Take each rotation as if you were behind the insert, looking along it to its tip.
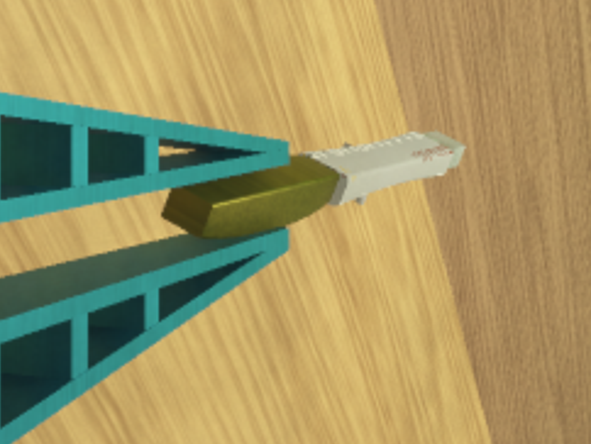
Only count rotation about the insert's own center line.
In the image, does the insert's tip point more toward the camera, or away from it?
away
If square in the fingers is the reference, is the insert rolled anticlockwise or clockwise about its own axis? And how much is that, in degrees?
clockwise, 24 degrees
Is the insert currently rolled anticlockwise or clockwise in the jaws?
clockwise
